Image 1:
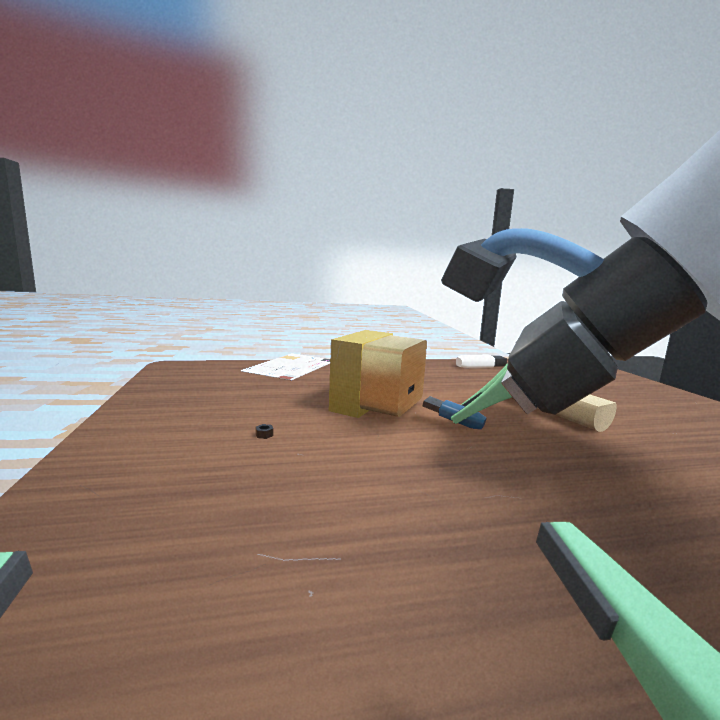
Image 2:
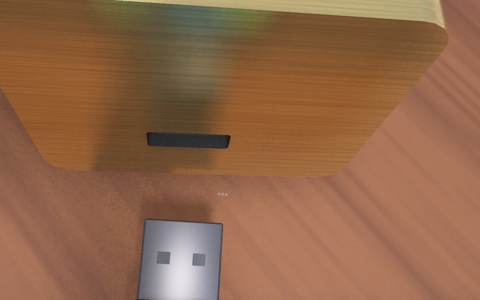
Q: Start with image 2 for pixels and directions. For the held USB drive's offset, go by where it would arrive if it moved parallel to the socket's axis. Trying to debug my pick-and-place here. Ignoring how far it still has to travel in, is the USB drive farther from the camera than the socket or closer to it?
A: Farther

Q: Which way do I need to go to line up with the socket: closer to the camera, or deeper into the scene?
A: Closer to the camera.

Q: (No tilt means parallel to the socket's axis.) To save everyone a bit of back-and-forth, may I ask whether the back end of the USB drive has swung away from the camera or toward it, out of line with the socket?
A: Away

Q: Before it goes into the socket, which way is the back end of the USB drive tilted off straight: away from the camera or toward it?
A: The back end is tilted 9° away from the camera.

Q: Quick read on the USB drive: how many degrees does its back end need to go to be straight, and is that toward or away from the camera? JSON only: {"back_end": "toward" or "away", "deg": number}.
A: {"back_end": "toward", "deg": 9}

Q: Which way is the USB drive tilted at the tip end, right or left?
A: Right
